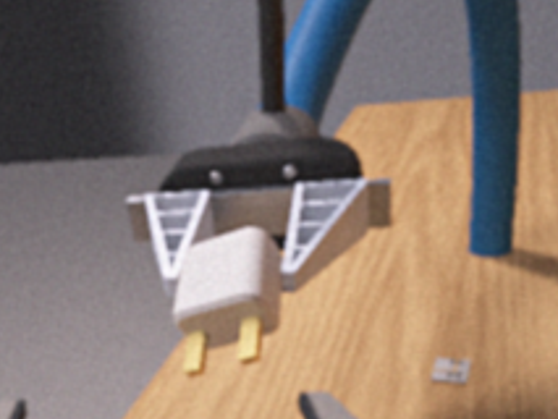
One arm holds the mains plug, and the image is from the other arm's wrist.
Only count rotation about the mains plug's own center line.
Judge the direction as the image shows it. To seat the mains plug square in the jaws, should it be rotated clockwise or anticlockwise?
Clockwise
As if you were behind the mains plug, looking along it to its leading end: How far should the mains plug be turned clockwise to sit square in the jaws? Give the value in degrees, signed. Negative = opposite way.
-19
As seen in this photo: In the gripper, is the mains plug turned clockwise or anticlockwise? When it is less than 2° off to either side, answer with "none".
Anticlockwise
